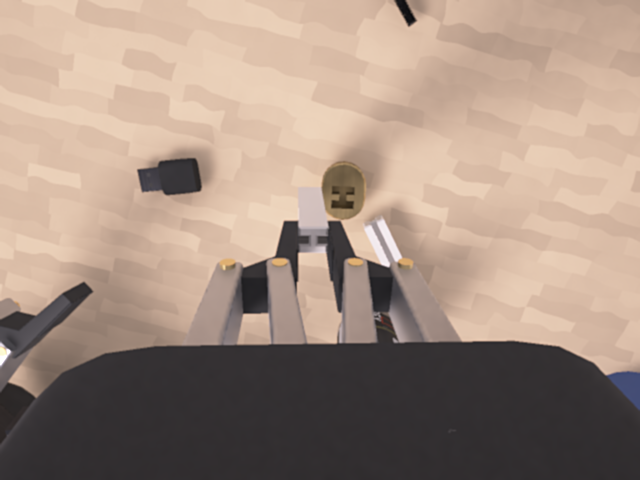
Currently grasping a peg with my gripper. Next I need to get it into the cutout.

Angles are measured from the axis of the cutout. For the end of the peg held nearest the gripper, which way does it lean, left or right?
right
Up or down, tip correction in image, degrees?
Down 9°
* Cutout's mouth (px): (342, 197)
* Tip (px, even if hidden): (309, 197)
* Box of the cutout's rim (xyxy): [331, 186, 354, 209]
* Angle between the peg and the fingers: 0°
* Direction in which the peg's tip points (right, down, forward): [-0.06, -0.41, 0.91]
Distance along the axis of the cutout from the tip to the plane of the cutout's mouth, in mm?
Hard to tell when looking along the axis: probably 5 to 27 mm. A look from the side would help.
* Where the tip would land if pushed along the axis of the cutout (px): (310, 194)
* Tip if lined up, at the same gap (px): (342, 200)
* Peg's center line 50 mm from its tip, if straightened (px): (300, 219)
